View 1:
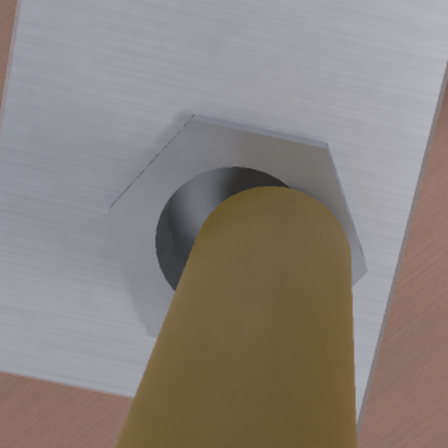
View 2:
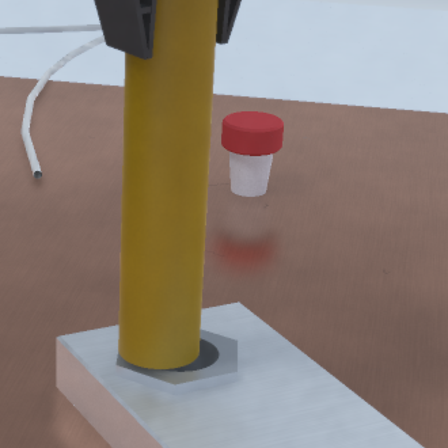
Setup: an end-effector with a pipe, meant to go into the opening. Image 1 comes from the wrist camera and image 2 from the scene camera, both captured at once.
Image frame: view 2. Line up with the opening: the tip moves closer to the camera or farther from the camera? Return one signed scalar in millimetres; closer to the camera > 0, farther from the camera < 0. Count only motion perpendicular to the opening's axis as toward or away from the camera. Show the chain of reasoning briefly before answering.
View 2: tip at (158, 350), opening at (178, 352)
View 1: tip at (272, 262), opening at (235, 244)
Let g be the gap along the axis, d the offset away from view 2's camera, and s the offset to the right in view 2
s ≈ -5.5 mm
In view 2 it looks 0.4 mm out along the axis: 0.89 g + 0.45 d = 0.4
In view 1 it looks 1.1 mm out along the axis: 0.35 g + 0.85 d - 0.4 s = 1.1
Solving: g = 1.4 mm, d = -1.9 mm
So: -1.9

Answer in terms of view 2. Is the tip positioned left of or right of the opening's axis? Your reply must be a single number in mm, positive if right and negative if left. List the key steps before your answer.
Tip at (158, 350), opening at (178, 352)
Gap along the axis ≈ 1.3 mm
Pushed straight in, it lands at (158, 354)
Its miss has a component of 19.3 px left
Scale that way ≈ 3.49 px/mm
Offset = 19.3 / 3.49 = 5.5 mm
So: -5.5

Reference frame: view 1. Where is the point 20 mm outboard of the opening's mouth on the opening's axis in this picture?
(221, 297)

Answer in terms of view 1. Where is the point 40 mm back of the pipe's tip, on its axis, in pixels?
(249, 393)

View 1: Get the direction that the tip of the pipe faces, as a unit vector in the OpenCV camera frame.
[0.00, -0.23, 0.97]

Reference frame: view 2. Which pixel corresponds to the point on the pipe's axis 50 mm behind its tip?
(165, 184)

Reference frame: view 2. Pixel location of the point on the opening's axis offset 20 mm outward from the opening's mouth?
(180, 288)

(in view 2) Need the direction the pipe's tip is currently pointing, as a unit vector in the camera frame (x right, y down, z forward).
[-0.02, 0.88, 0.48]

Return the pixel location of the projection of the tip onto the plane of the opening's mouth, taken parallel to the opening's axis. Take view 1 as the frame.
(272, 258)
